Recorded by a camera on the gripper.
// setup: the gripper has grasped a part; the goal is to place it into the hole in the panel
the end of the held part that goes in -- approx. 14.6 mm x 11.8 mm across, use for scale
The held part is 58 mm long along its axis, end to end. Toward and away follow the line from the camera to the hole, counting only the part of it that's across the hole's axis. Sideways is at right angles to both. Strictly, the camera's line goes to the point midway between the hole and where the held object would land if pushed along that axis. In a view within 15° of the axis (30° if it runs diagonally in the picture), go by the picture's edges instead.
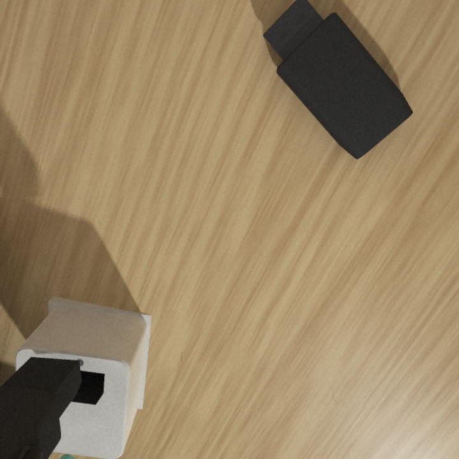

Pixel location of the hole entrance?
[79, 386]
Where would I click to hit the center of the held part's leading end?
[57, 375]
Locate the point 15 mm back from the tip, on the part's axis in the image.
[27, 412]
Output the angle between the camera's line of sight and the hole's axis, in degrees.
44
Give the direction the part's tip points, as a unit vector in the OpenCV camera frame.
[0.10, -0.27, 0.96]
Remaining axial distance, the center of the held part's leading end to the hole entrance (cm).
0.7 cm
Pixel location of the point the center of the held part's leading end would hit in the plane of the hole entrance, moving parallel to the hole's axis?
[66, 361]
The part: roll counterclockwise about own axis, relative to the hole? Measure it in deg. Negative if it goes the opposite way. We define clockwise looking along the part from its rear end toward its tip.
8
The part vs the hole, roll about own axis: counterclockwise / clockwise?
counterclockwise
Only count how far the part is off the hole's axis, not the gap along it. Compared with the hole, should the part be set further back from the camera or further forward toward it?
Further back
